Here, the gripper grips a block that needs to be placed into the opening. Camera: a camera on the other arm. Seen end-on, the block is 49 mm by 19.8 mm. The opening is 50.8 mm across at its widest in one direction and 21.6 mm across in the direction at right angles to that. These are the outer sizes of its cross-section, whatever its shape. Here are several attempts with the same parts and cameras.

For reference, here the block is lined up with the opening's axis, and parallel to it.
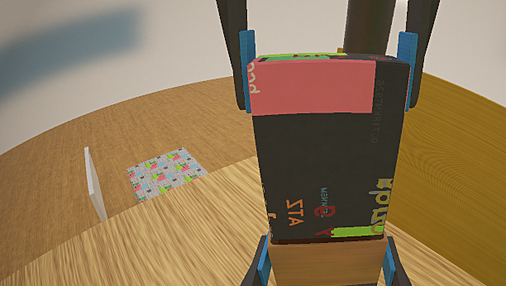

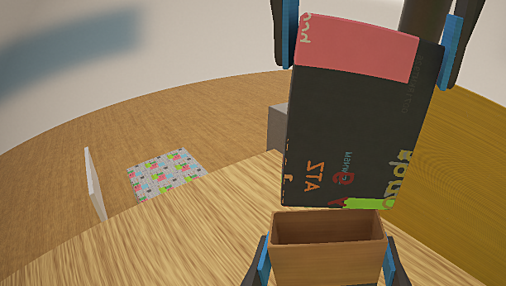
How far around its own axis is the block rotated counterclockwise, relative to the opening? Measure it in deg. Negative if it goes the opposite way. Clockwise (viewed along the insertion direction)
4
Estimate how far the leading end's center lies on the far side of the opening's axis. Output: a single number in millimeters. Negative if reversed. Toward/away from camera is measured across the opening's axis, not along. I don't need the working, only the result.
6
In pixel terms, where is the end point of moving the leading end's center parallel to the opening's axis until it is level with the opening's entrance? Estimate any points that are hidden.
(334, 216)

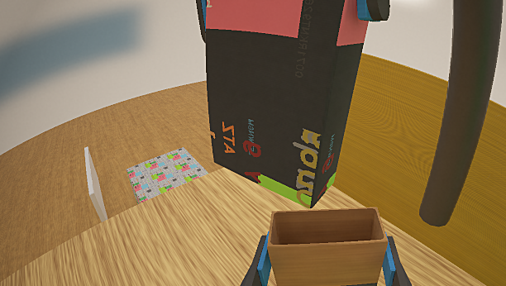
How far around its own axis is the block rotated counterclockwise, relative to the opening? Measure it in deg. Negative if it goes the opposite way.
-30
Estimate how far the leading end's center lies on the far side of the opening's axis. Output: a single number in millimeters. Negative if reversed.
5
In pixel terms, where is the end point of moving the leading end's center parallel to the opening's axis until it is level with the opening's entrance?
(278, 221)

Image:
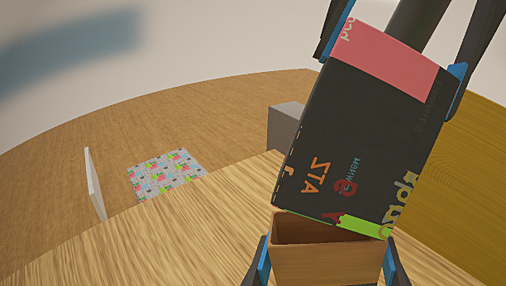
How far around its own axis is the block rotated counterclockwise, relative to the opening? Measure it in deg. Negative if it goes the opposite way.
0
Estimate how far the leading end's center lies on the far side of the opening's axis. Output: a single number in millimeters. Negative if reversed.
-7
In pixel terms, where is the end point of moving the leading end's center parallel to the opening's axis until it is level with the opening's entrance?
(328, 236)

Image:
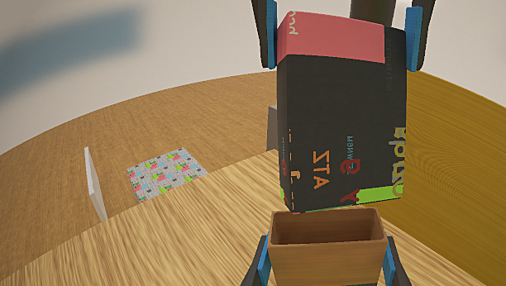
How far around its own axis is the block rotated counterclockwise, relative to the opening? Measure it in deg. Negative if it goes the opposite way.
18
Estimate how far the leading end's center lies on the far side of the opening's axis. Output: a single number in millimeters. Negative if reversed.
-1
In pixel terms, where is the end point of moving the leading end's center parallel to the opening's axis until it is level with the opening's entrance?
(341, 226)

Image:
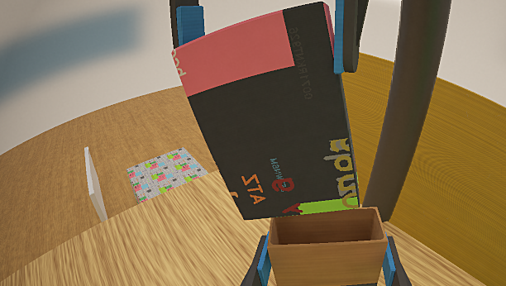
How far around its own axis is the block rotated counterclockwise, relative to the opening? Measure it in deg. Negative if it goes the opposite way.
-7
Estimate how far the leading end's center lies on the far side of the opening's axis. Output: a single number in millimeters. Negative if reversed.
0
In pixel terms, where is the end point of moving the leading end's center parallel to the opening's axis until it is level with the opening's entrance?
(303, 226)

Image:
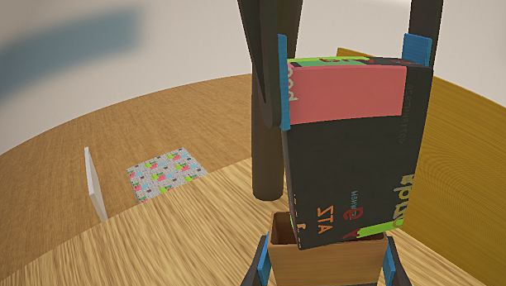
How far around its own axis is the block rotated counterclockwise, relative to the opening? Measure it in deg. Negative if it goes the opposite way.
12
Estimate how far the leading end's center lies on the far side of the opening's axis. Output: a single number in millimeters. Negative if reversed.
1
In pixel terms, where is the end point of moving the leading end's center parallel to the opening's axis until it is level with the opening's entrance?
(346, 225)
